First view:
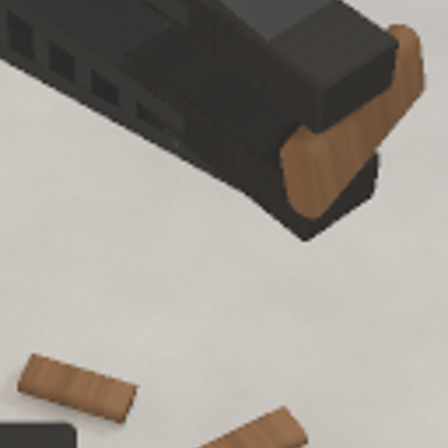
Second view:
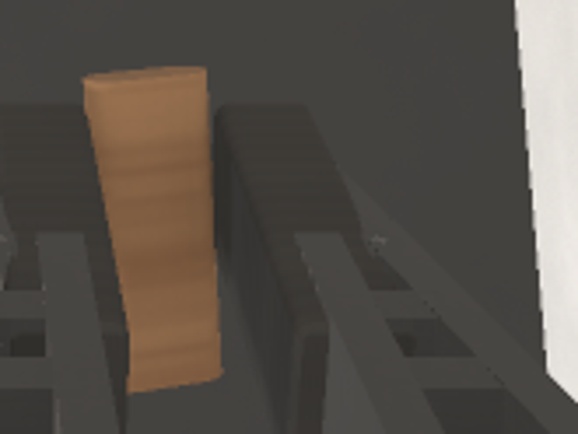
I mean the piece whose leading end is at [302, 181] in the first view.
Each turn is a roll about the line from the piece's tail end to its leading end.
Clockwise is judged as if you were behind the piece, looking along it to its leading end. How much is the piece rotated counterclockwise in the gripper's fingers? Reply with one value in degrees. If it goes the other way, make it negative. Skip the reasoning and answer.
-16
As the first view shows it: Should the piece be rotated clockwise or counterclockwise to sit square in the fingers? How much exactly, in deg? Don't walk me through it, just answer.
clockwise, 16°
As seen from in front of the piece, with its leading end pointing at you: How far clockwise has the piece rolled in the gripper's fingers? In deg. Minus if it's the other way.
-16
